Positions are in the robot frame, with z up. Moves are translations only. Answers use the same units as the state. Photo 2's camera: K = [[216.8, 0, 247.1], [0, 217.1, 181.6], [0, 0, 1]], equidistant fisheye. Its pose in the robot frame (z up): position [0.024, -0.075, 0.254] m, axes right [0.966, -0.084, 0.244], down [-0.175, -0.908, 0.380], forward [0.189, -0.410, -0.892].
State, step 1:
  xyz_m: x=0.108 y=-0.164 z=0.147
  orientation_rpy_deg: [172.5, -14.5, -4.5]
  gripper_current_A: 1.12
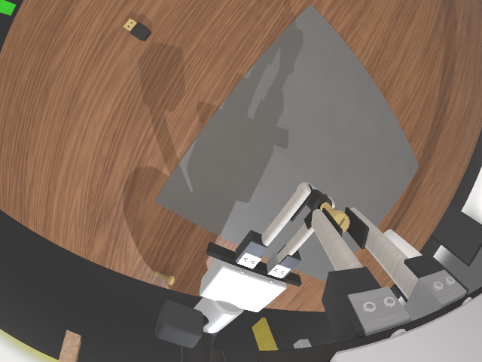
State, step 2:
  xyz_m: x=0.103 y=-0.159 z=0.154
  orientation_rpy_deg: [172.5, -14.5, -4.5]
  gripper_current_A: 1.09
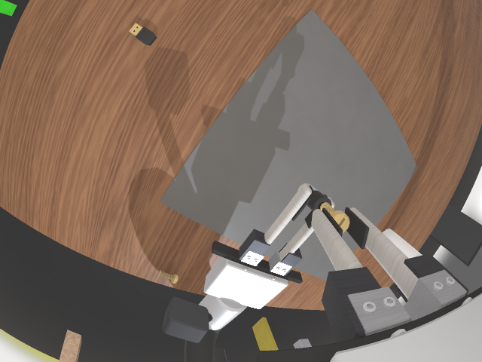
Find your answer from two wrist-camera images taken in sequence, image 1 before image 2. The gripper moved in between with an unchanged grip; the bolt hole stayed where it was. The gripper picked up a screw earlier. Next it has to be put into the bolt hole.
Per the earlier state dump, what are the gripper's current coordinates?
x=0.103 y=-0.159 z=0.154
